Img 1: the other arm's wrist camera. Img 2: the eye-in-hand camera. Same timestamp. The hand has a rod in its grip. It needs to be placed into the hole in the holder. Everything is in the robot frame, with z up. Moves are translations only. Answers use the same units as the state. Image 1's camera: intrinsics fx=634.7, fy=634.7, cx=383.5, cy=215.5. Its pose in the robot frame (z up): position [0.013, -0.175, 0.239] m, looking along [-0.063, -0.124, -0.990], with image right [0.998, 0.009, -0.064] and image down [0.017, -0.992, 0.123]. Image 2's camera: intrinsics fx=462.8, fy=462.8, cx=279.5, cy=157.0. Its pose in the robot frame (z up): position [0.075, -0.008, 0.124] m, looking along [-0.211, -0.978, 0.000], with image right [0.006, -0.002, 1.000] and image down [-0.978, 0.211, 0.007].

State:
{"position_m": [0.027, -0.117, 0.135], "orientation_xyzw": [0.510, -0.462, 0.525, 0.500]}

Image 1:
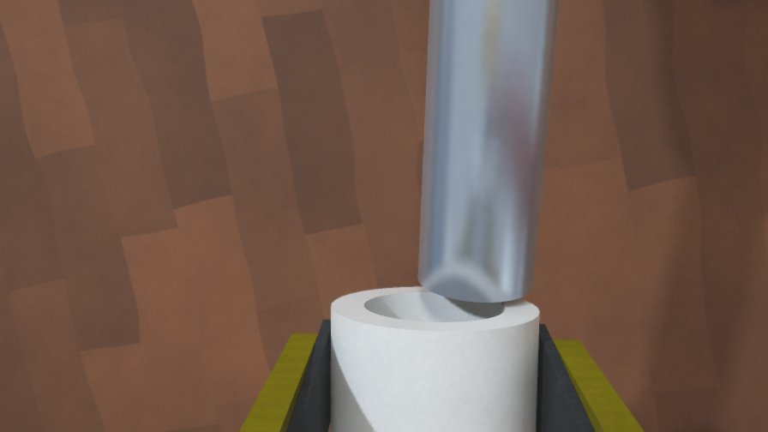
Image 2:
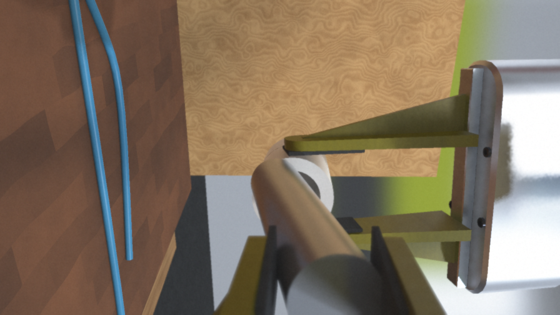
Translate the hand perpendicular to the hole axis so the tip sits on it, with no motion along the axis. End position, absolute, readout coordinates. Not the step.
[0.019, -0.117, 0.143]
